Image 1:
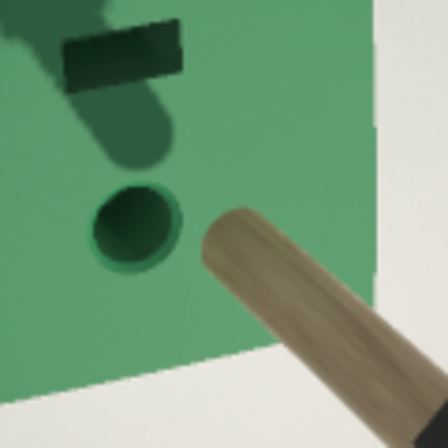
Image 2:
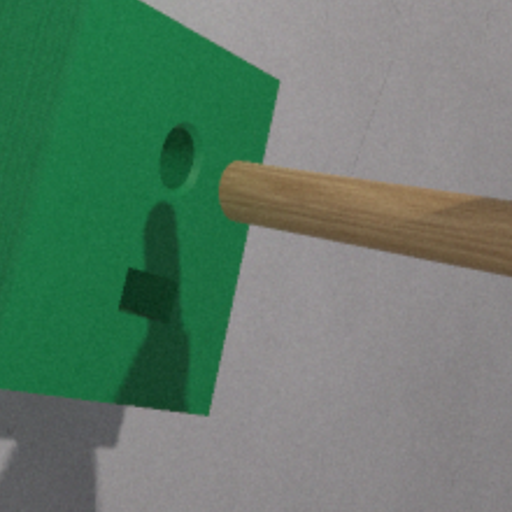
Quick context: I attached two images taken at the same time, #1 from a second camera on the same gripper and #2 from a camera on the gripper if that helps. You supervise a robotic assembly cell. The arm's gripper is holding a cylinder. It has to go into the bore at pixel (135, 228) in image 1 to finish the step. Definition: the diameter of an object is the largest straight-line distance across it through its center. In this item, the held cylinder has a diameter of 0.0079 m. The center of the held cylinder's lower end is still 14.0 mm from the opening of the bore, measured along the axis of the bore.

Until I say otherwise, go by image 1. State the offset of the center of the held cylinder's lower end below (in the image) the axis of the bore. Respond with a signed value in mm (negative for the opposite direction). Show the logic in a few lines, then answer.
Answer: Tip at (235, 243), bore at (135, 228)
Gap along the axis ≈ 14.0 mm
Pushed straight in, it lands at (189, 193)
Its miss has a component of 32.7 px toward the top of the picture
Scale that way ≈ 8.55 px/mm
Offset = 32.7 / 8.55 = 3.8 mm
So: -3.8
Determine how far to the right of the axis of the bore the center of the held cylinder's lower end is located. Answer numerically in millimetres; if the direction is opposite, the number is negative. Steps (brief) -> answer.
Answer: Tip at (235, 243), bore at (135, 228)
Gap along the axis ≈ 14.0 mm
Pushed straight in, it lands at (189, 193)
Its miss has a component of 50.4 px to the right
Scale that way ≈ 8.51 px/mm
Offset = 50.4 / 8.51 = 5.9 mm
So: 5.9
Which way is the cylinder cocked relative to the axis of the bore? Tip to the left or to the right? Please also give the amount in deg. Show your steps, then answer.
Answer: Tip at (235, 243)
30 mm back along its center line: (393, 388)
If it were straight, that would be at (359, 380)
The difference has a component of 38.5 px to the right
At about 10.2 px/mm, that's 38.5 / 10.2 = 3.8 mm
Its rear end leans asin(3.8 / 30) = 7° that way, so its tip points to the left
So: 7° left
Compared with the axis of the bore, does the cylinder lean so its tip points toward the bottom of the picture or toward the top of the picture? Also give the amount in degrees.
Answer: 3° up
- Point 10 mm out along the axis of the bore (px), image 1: (164, 265)
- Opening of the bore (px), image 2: (181, 159)
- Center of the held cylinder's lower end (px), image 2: (237, 191)
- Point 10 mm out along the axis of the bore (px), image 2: (240, 174)
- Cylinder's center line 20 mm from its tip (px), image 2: (375, 214)
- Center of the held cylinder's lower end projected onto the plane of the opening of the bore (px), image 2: (153, 168)
